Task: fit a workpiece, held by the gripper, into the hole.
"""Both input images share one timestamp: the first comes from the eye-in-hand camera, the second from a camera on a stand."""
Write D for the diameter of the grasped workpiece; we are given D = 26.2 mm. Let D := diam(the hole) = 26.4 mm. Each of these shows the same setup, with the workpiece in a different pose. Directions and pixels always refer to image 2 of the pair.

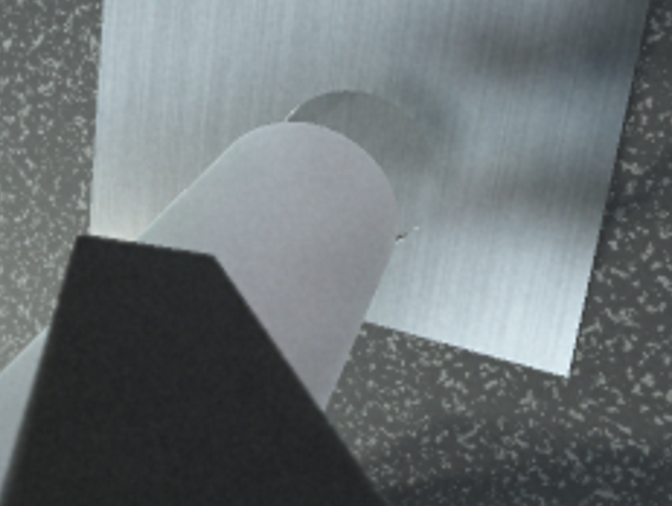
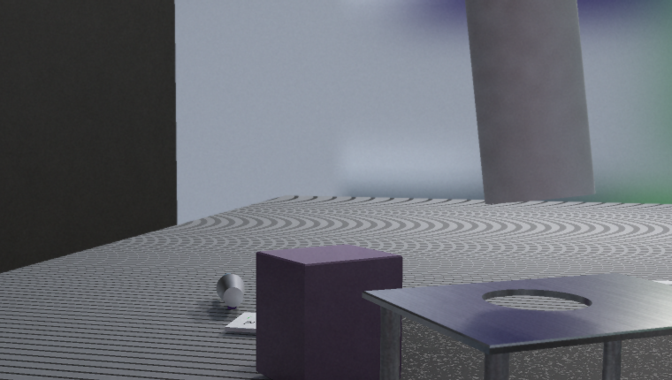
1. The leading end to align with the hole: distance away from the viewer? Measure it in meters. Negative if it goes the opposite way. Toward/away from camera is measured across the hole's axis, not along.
0.000

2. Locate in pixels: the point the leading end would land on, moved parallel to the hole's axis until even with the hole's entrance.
(536, 299)

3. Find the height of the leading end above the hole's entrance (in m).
0.025 m

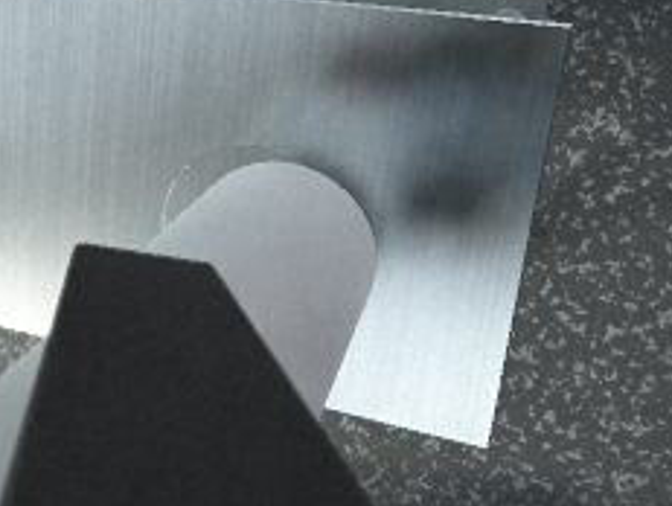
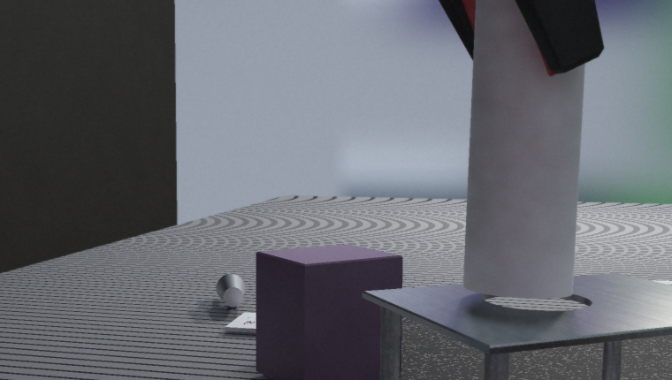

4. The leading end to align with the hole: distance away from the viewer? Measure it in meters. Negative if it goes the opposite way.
0.002

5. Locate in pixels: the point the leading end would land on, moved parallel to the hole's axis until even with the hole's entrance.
(516, 300)

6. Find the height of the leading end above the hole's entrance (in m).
0.003 m

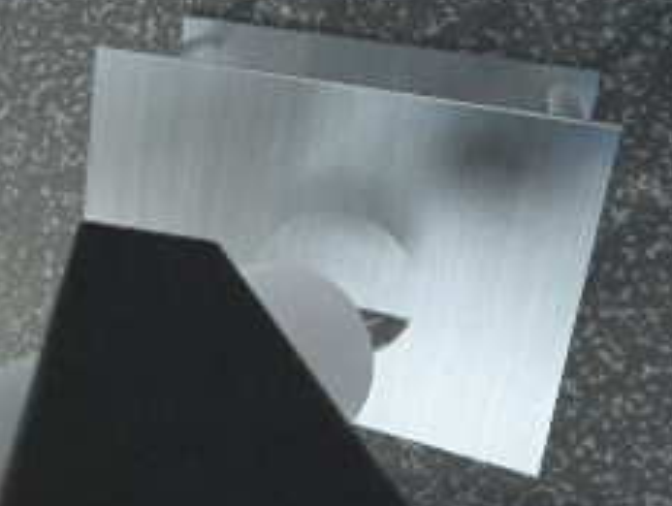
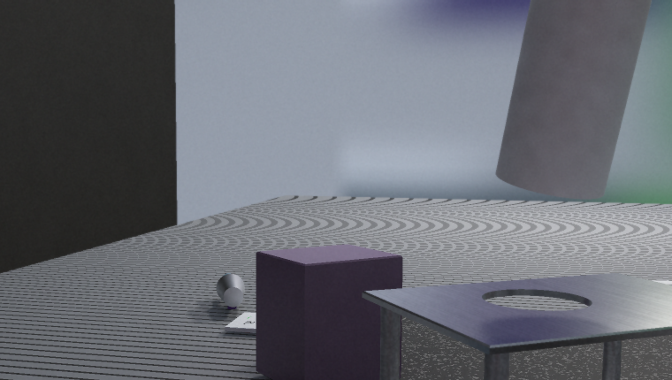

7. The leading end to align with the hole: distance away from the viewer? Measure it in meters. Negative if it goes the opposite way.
-0.001

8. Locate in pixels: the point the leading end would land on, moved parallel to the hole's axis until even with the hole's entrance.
(545, 298)

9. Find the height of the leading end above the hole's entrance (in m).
0.029 m
